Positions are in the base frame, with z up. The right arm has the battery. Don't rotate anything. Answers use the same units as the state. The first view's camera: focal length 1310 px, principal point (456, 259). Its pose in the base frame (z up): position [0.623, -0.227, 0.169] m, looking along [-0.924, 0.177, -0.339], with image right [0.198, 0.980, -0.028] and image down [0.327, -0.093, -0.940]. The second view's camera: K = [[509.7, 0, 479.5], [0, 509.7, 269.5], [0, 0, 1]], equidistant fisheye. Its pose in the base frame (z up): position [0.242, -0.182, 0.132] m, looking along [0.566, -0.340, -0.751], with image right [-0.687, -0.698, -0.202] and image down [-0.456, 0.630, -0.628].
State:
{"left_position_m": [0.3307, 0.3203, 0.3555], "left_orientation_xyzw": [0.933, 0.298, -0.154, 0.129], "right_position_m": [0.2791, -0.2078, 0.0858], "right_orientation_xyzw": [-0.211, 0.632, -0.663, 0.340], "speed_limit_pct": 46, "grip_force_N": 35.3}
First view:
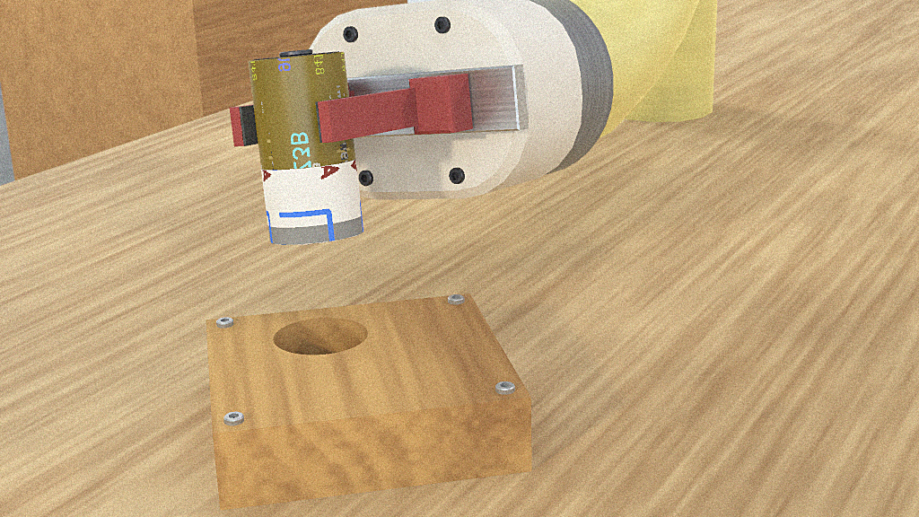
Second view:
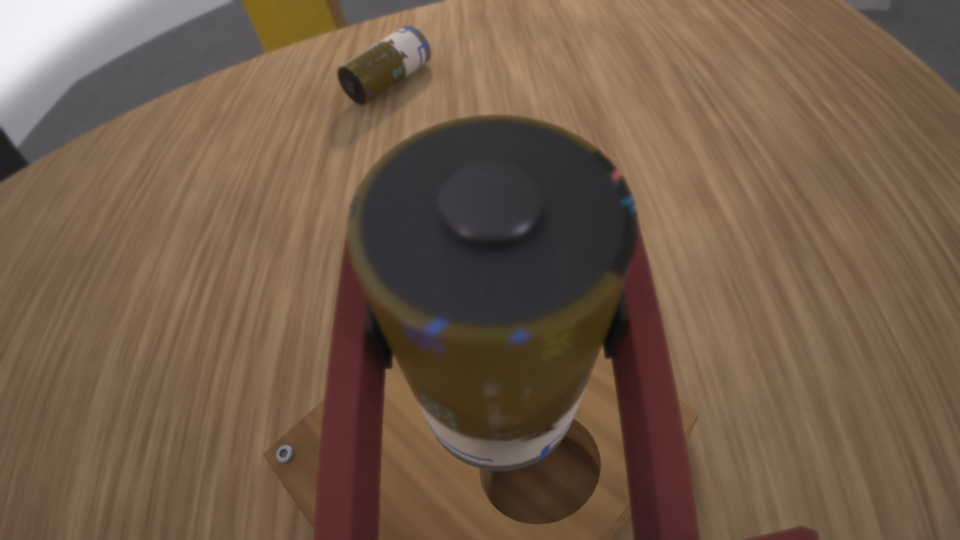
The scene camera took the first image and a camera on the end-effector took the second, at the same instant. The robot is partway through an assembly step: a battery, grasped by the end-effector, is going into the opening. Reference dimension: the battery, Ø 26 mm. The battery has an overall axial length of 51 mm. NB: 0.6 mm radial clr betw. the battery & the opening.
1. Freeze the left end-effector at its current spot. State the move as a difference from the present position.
[0.0000, 0.0000, 0.0000]
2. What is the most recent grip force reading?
35.3 N
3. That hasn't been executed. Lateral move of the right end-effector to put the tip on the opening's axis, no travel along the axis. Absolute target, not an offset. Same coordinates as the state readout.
[0.2747, -0.2083, 0.0858]
